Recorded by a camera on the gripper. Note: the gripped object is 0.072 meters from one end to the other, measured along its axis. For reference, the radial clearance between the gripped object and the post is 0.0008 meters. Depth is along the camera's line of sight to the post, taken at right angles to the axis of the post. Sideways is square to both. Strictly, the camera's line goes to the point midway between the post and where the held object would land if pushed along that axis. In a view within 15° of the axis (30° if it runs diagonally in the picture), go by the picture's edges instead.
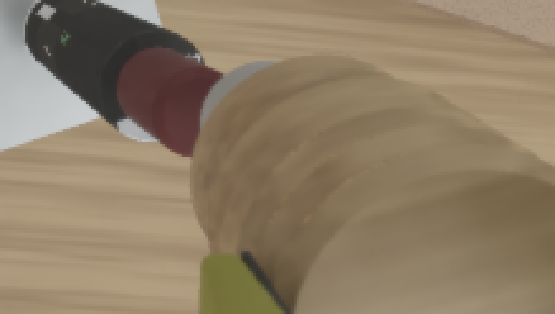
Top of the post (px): [200, 114]
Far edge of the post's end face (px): [230, 132]
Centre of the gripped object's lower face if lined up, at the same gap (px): [225, 130]
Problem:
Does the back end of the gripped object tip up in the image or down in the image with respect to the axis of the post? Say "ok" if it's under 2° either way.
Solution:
Down
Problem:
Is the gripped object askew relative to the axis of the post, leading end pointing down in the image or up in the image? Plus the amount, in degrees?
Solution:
9° up
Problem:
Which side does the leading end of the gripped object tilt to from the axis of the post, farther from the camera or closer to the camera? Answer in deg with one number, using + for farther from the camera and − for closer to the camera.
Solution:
1
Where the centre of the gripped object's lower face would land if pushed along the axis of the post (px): [233, 104]
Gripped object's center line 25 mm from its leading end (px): [310, 170]
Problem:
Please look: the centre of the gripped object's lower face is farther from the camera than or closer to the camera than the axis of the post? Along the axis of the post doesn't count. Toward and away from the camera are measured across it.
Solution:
Farther
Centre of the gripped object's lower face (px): [260, 119]
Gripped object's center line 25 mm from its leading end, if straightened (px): [325, 153]
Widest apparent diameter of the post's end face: 74 px
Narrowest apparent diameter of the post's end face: 70 px
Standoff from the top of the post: 13.2 mm
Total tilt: 9°
